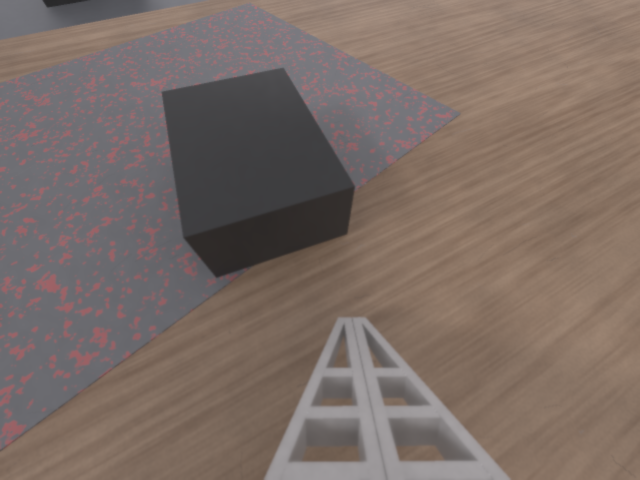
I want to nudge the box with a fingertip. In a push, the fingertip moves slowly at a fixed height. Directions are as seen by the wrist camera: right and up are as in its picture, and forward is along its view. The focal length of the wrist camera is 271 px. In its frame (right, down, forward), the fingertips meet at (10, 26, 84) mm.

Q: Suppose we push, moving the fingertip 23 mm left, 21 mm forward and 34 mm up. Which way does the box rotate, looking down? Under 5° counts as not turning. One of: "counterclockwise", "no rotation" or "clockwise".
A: no rotation

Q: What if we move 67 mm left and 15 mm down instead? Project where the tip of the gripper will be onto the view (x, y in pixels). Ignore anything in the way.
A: (135, 370)

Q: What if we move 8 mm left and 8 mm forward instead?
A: (324, 316)

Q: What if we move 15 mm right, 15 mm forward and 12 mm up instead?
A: (388, 278)

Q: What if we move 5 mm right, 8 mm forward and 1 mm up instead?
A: (362, 312)

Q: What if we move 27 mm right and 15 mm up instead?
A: (437, 274)
